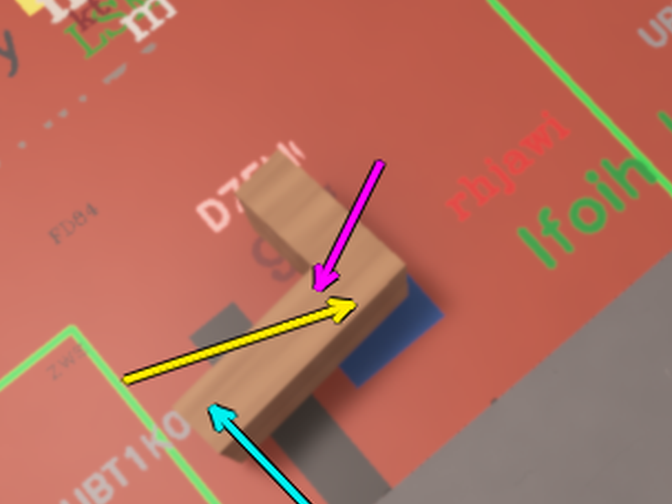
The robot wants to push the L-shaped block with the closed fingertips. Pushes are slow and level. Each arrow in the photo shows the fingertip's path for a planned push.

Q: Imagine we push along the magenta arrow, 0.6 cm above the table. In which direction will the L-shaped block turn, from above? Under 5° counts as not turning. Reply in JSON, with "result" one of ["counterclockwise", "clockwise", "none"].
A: {"result": "none"}
